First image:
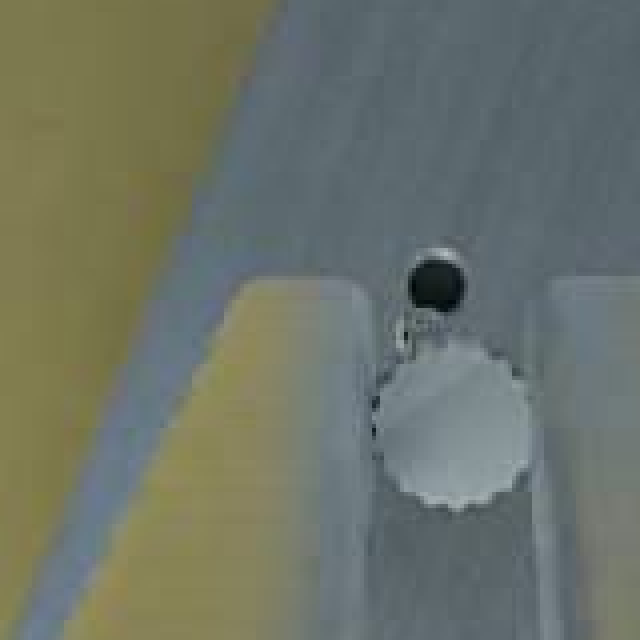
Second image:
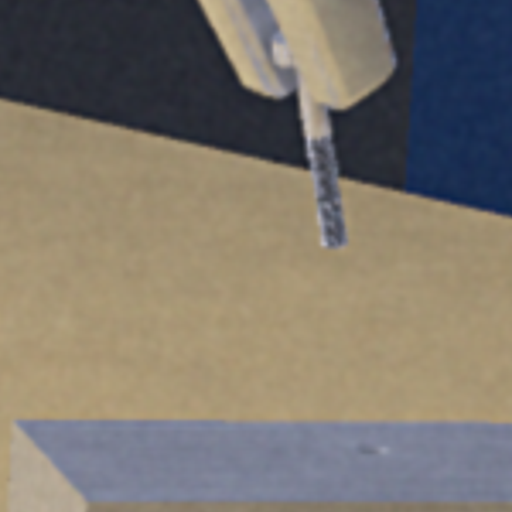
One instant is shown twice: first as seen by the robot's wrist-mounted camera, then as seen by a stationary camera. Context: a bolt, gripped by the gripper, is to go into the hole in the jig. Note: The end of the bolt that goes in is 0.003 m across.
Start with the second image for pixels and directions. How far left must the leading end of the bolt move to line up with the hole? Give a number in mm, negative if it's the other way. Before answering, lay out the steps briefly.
Tip at x=335, y=244, hole at x=372, y=450
Gap along the axis ≈ 24.7 mm
Pushed straight in, it lands at x=323, y=453
Its miss has a component of 49.1 px left
Scale that way ≈ 8.53 px/mm
Offset = 49.1 / 8.53 = 5.8 mm
So: -5.8
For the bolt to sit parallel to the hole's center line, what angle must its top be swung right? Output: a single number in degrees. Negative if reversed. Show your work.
Tip at x=335, y=244
10 mm back along its center line: x=322, y=163
If it were straight, that would be at x=340, y=158
The difference has a component of 17.3 px left
At about 8.7 px/mm, that's 17.3 / 8.7 = 2.0 mm
Its top leans asin(2.0 / 10) = 12° that way, so its tip points right
So: 12
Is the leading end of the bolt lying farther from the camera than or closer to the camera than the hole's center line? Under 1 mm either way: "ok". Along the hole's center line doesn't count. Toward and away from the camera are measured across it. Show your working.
Tip at x=335, y=244, hole at x=372, y=450
Gap along the axis ≈ 24.7 mm
Pushed straight in, it lands at x=323, y=453
Its miss has a component of 6.1 px closer to the camera
Scale that way ≈ 1.68 px/mm
Offset = 6.1 / 1.68 = 3.6 mm
So: Closer
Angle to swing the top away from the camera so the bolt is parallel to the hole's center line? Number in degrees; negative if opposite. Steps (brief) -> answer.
If it were straight, the bolt would be seen about 82° from end-on
It's seen about 69° from end-on
Its top leans 82 - 69 = 13° closer to the camera, so its tip points farther from the camera
So: 13
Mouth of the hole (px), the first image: x=436, y=285
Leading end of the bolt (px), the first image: x=423, y=333
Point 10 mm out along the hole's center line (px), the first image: x=435, y=257
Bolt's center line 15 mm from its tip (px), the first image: x=439, y=383
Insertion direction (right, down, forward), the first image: [0.05, 0.24, 0.97]
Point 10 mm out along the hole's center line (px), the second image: x=377, y=366
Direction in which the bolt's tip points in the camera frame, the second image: [0.16, 0.90, 0.40]
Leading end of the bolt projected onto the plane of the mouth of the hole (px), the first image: x=427, y=390
